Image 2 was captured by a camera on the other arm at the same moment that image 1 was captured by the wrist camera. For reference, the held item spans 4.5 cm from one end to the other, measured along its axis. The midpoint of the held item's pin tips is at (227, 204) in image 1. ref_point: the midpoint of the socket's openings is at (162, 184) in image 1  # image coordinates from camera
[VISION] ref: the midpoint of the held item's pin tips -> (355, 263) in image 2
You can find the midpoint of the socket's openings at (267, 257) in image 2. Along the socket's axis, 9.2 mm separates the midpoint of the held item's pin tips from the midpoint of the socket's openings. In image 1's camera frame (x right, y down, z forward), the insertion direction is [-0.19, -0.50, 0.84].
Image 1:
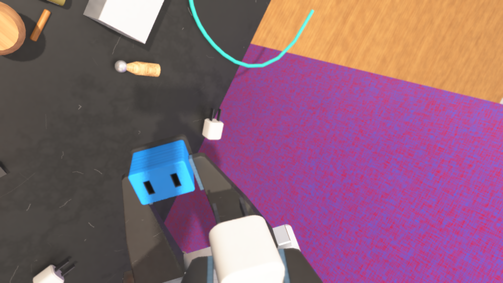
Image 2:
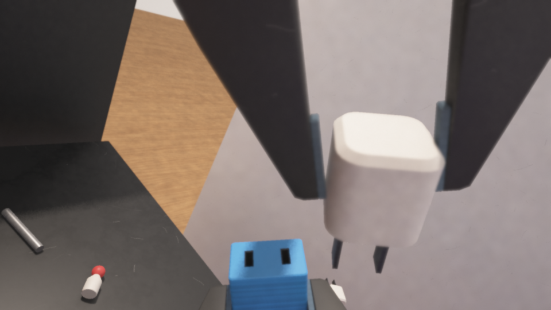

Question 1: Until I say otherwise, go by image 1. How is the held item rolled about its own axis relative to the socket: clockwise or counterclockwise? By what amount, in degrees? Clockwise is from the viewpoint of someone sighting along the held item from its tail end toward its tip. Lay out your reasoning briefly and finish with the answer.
Across its tip, its midline runs from (212, 207) to (242, 201)
Matched to the socket, that would run from (213, 209) to (242, 199)
So it's rolled about 9° clockwise
Answer: Clockwise, 9 degrees

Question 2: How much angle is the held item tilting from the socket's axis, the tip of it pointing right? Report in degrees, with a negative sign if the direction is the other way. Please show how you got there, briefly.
Tip at (227, 204)
30 mm back along its center line: (244, 257)
If it were straight, that would be at (237, 255)
The difference has a component of 6.9 px right
At about 2.52 px/mm, that's 6.9 / 2.52 = 2.7 mm
Its tail end leans asin(2.7 / 30) = 5° that way, so its tip points left
Answer: -5

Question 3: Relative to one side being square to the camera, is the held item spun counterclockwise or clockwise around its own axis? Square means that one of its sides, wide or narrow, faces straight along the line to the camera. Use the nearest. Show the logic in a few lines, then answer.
Across its tip, its midline runs from (212, 207) to (242, 201)
Square to the camera, that would run from (213, 209) to (242, 199)
So it's rolled about 8° clockwise
Answer: Clockwise

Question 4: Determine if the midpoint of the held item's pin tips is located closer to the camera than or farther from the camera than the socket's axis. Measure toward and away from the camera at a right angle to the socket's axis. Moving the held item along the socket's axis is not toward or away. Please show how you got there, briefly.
Image 1: tip at (227, 204), socket at (162, 184)
Image 2: tip at (355, 263), socket at (267, 257)
Let g be the gap along the axis, d the offset away from image 1's camera, and s the offset to the right in image 1
s ≈ 29.1 mm
In image 1 it looks 8.8 mm out along the axis: 0.6 g + 0.79 d - 0.12 s = 8.8
In image 2 it looks -3.4 mm out along the axis: 0.73 g - 0.66 d - 0.15 s = -3.4
Solving: g = 9.1 mm, d = 8.6 mm
Answer: Farther

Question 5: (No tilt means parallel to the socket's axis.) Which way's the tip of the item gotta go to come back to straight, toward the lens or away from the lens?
Away

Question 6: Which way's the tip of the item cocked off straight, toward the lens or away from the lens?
Toward
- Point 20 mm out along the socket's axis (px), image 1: (160, 213)
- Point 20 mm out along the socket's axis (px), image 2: (264, 210)
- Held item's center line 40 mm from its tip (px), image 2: (382, 150)
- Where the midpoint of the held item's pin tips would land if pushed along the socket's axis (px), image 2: (353, 285)
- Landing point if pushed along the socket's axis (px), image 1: (225, 192)
